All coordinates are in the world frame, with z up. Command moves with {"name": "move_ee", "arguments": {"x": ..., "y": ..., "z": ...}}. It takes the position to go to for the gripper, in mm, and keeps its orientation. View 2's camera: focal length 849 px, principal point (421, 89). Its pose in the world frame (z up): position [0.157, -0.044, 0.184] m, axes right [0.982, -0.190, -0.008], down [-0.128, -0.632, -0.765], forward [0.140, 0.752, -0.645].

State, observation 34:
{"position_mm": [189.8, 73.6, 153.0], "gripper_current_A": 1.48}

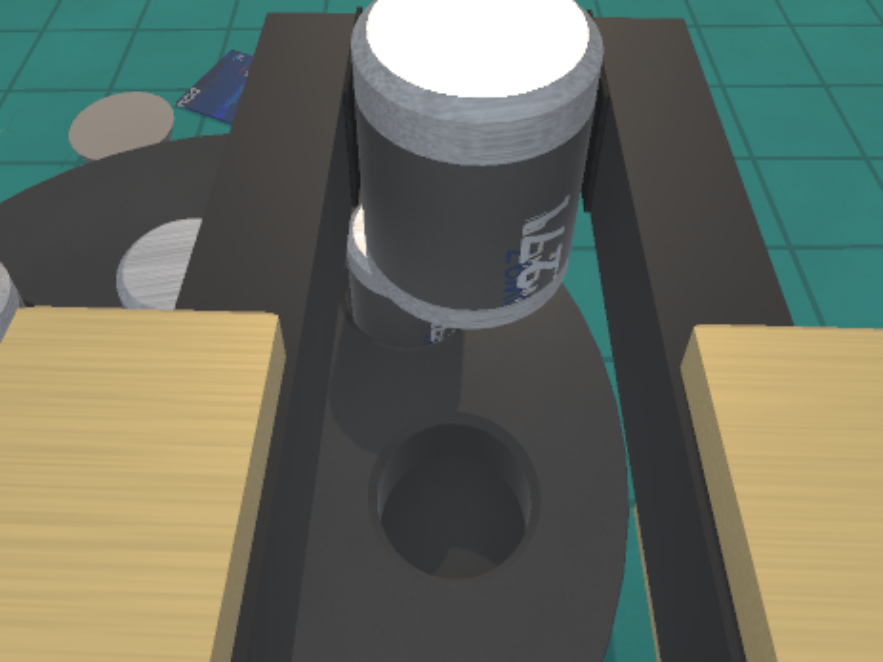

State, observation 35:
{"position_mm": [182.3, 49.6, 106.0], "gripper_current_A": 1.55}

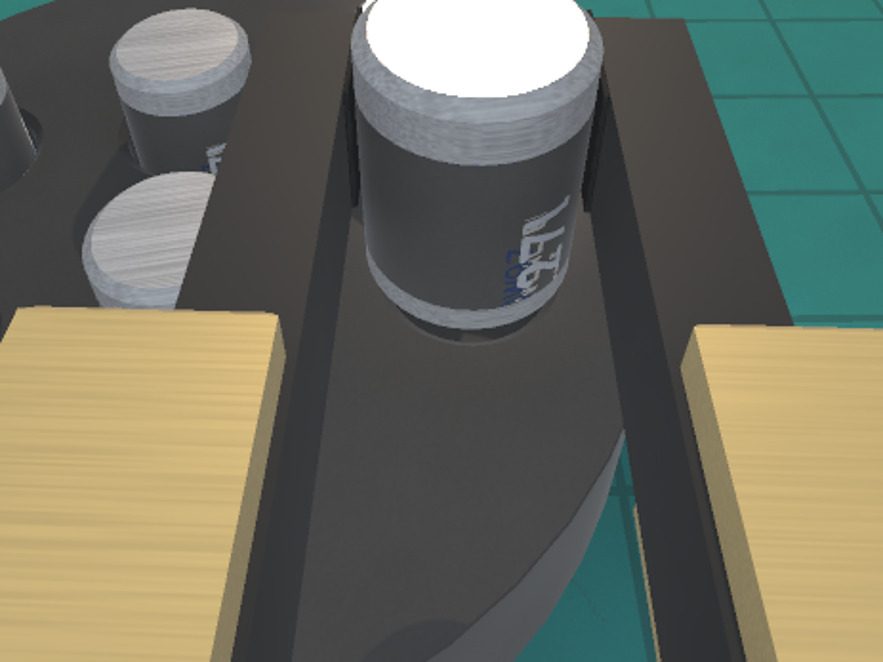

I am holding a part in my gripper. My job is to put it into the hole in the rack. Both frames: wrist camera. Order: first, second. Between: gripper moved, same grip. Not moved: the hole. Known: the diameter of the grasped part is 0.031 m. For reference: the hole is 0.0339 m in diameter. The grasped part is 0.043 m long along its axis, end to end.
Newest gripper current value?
1.55 A
